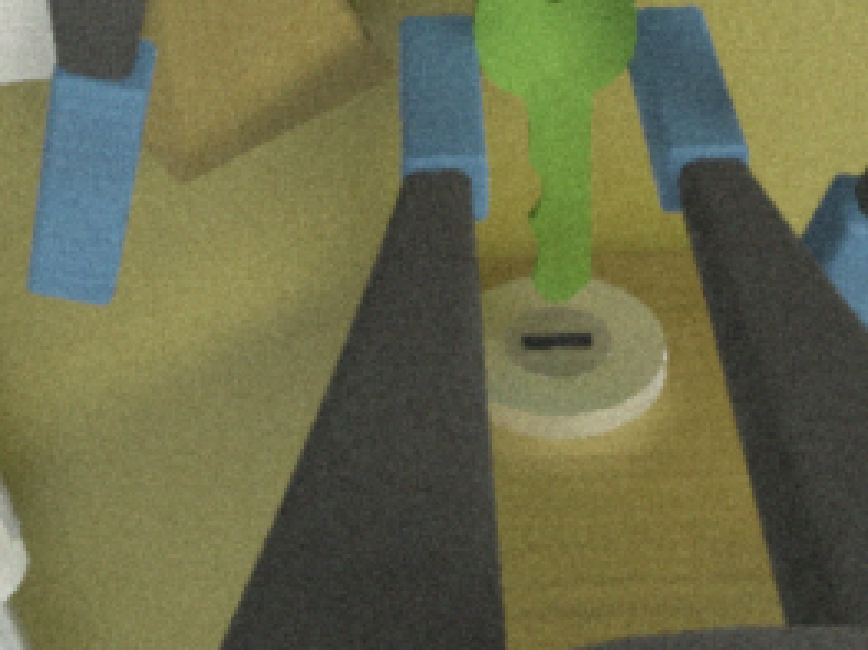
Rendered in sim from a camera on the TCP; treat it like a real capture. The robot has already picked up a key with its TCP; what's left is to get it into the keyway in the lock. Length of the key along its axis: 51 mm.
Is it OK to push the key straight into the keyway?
Yes. It's lined up and straight, so push it straight in.
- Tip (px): (556, 296)
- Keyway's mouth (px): (557, 341)
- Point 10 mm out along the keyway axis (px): (557, 282)
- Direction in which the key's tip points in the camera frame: [0.05, 0.86, 0.51]
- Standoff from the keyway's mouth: 7.8 mm
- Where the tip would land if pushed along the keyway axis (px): (556, 341)
